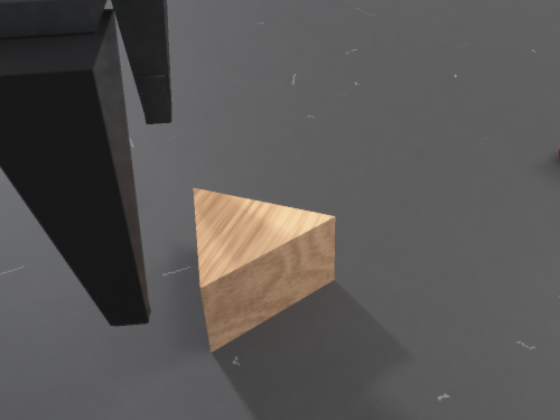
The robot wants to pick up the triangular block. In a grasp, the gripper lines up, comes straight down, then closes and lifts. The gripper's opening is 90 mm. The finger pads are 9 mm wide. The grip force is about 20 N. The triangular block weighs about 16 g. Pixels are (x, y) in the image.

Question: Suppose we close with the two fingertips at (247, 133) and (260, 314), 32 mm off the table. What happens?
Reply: A finger catches its edge, and pushes it aside.
